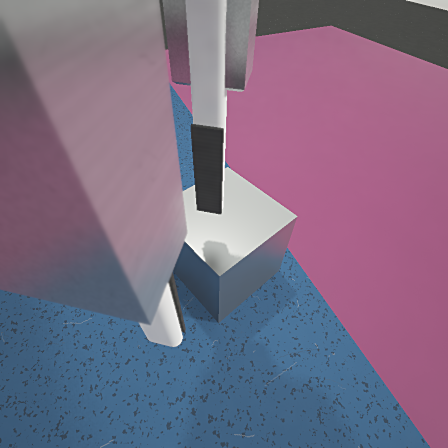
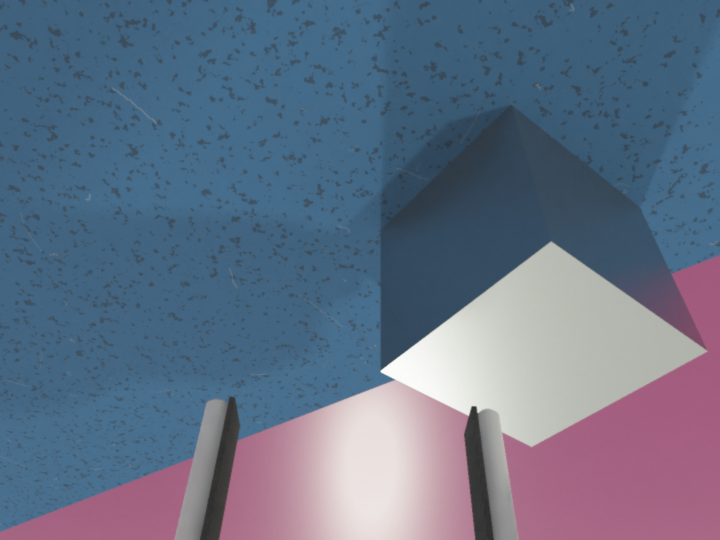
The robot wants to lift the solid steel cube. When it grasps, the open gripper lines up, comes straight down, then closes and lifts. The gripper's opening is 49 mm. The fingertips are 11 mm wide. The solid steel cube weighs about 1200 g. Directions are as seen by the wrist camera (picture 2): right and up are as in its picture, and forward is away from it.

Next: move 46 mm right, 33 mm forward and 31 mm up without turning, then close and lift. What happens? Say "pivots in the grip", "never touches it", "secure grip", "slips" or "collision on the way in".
collision on the way in
